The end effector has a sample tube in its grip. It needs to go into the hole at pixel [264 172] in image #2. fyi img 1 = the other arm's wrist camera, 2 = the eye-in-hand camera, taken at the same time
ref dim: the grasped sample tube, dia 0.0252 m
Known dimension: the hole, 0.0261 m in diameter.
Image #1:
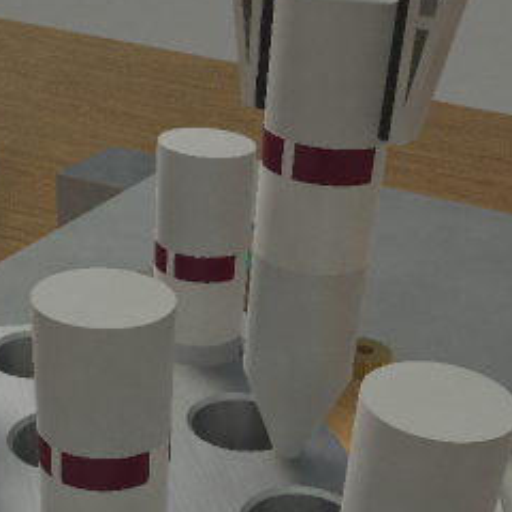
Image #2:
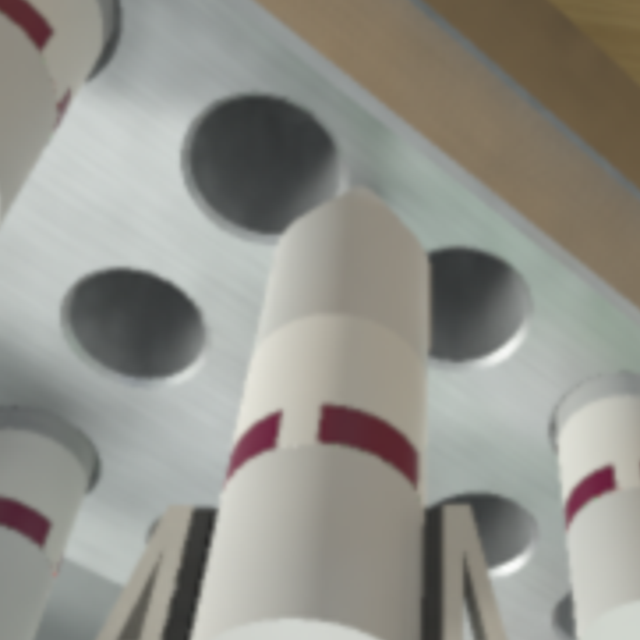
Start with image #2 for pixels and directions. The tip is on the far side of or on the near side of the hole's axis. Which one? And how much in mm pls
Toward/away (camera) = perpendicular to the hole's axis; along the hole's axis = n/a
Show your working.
Image #2: tip at (360, 202), hole at (264, 172)
Image #1: tip at (287, 451), hole at (243, 420)
Let g be the gap along the axis, d the offset away from image #2's camera, and s the offset to the right in image #2
s ≈ 17.0 mm
In image #2 it looks 0.0 mm out along the axis: 0.49 g + 0.87 d - 0.08 s = 0.0
In image #1 it looks -6.4 mm out along the axis: 0.86 g - 0.37 d - 0.36 s = -6.4
Solving: g = 0.3 mm, d = 1.4 mm
So: far side, 1.4 mm
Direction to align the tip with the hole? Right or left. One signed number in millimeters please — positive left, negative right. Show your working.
Tip at (360, 202), hole at (264, 172)
Gap along the axis ≈ 0.2 mm
Pushed straight in, it lands at (360, 201)
Its miss has a component of 99.4 px right
Scale that way ≈ 5.85 px/mm
Offset = 99.4 / 5.85 = 17.0 mm
So: 17.0
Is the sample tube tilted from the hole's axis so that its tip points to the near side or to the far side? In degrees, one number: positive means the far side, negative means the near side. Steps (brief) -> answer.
Tip at (360, 202)
50 mm back along its center line: (339, 382)
If it were straight, that would be at (337, 382)
The difference has a component of 0.0 px to the far side
At about 5.53 px/mm, that's 0.0 / 5.53 = 0.0 mm
Its rear end leans asin(0.0 / 50) = 0° that way
So: 0
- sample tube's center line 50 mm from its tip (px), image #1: (311, 256)
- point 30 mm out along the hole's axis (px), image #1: (252, 312)
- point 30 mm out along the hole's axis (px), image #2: (239, 268)
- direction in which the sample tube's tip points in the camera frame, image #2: [0.00, -0.68, 0.73]
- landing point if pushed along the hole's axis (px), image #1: (287, 451)
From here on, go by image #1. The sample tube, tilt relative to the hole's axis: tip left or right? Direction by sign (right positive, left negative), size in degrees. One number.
0
